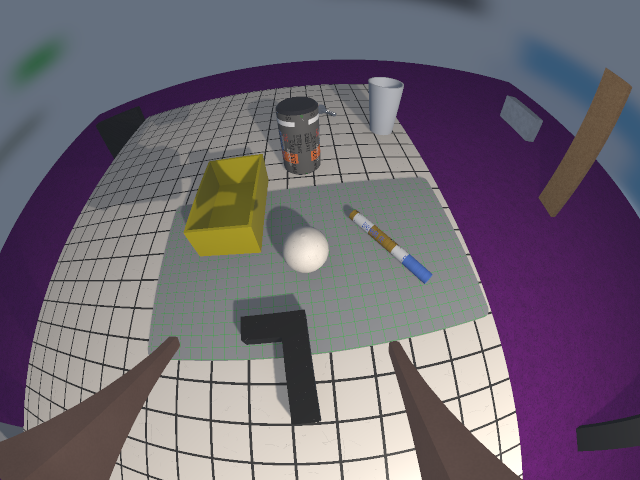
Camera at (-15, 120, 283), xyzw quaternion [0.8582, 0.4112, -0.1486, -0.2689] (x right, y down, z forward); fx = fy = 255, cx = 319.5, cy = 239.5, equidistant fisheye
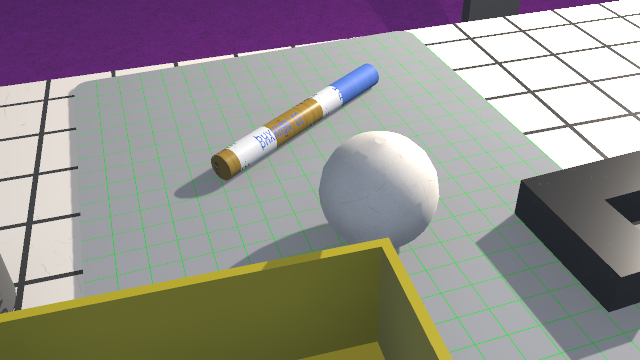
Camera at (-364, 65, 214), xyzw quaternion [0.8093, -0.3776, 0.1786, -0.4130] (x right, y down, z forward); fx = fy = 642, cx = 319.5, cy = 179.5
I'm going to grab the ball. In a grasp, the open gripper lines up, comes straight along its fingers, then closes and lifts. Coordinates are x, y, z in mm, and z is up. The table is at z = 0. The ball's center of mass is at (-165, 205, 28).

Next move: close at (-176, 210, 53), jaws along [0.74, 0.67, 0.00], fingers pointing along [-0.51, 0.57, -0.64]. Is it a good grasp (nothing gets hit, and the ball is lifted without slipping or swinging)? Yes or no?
No
